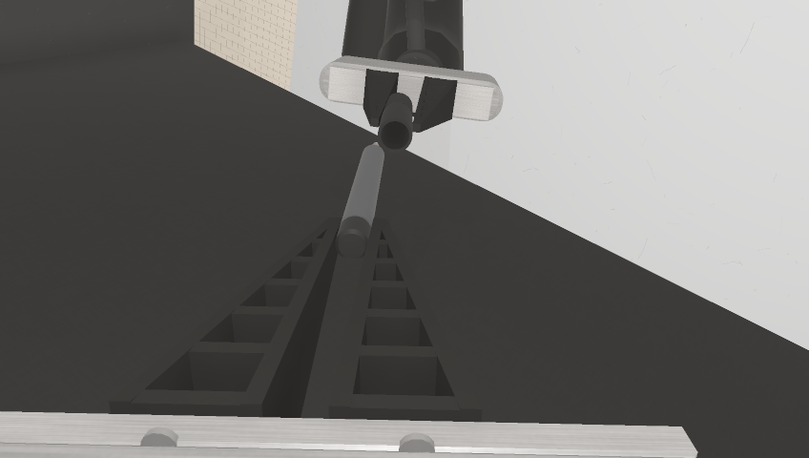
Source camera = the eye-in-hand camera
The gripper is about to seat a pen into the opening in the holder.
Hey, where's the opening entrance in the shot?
(395, 135)

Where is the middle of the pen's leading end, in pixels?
(376, 142)

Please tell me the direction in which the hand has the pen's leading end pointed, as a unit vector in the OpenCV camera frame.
[0.01, -0.37, 0.93]

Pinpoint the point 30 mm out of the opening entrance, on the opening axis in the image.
(393, 151)

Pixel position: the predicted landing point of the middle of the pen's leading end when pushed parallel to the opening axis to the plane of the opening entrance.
(377, 140)

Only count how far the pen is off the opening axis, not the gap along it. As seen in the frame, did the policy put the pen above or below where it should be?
Below

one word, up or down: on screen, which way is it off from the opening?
down
